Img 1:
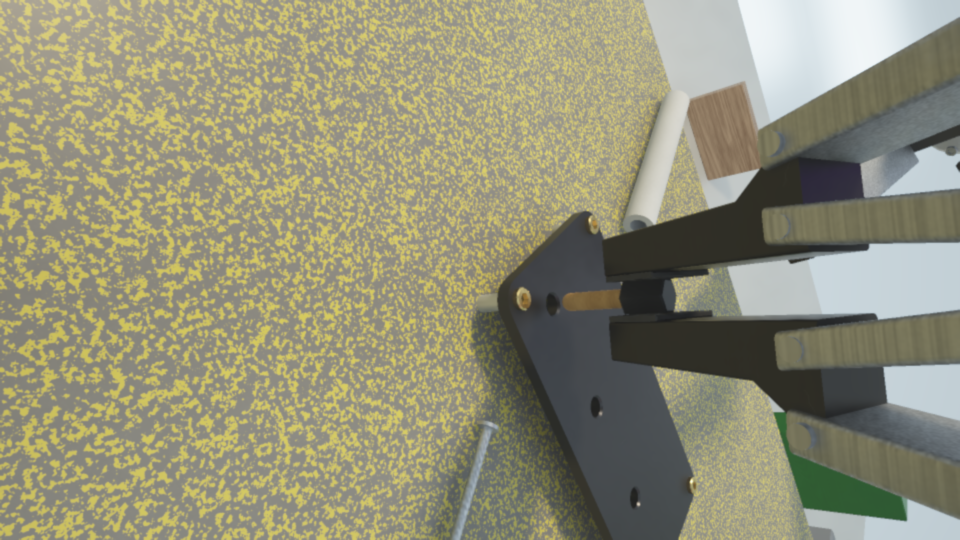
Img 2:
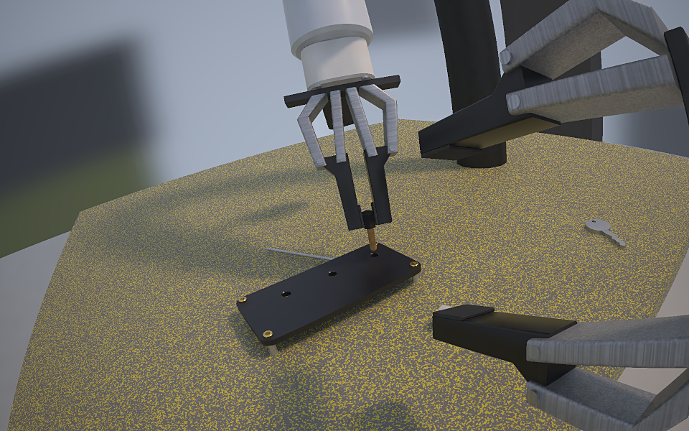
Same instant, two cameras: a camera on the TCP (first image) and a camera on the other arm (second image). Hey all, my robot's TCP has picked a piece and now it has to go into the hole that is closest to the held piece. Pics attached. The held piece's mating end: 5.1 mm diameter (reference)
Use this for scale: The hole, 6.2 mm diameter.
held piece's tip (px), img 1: (563, 302)
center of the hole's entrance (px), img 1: (553, 304)
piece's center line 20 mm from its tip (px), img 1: (627, 298)
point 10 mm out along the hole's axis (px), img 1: (582, 301)
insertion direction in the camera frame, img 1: [-0.75, 0.13, 0.65]
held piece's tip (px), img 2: (374, 250)
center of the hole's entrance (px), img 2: (374, 254)
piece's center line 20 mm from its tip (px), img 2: (369, 226)
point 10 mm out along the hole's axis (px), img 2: (372, 243)
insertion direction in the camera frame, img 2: [0.15, 0.92, 0.37]
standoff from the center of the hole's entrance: 3.7 mm
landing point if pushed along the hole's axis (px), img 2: (374, 254)
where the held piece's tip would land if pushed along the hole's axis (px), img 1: (553, 303)
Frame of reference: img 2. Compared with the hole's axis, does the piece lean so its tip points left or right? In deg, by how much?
2.0° right
